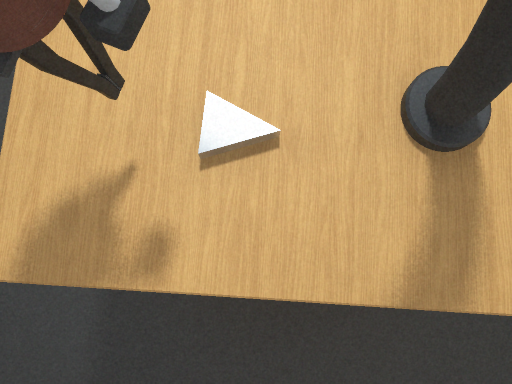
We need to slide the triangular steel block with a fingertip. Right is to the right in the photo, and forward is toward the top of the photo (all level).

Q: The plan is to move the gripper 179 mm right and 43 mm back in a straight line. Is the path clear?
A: Yes
